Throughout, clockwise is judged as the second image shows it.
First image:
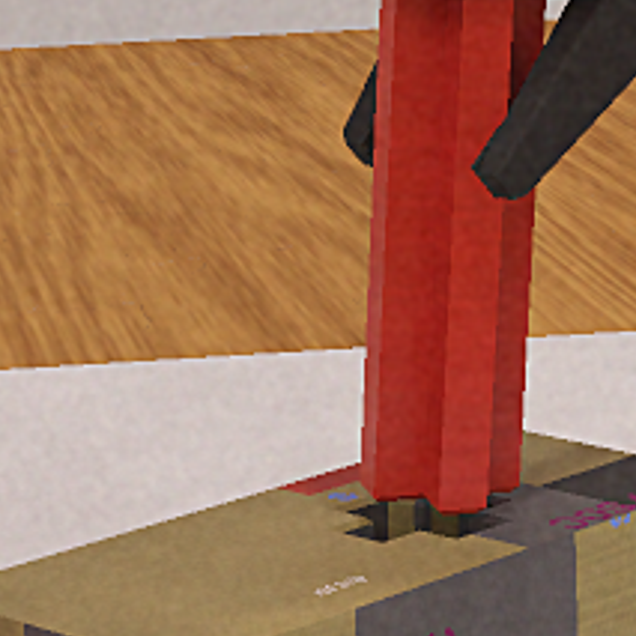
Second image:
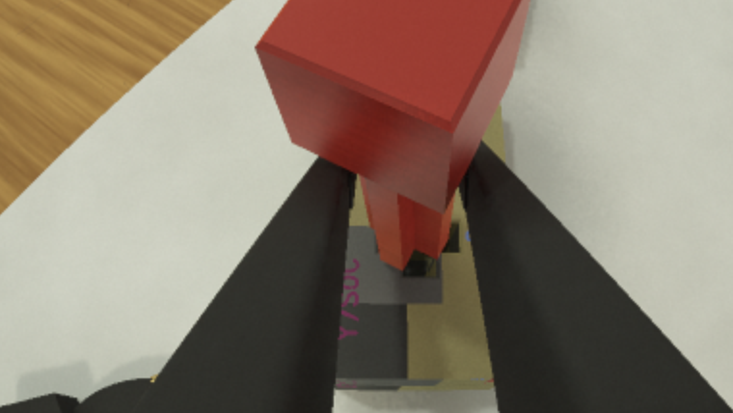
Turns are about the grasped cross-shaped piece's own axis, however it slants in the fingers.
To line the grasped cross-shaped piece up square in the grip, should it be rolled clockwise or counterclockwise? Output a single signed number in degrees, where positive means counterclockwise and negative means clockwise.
27.3

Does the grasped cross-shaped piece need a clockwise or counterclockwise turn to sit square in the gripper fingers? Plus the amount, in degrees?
27.3° counterclockwise
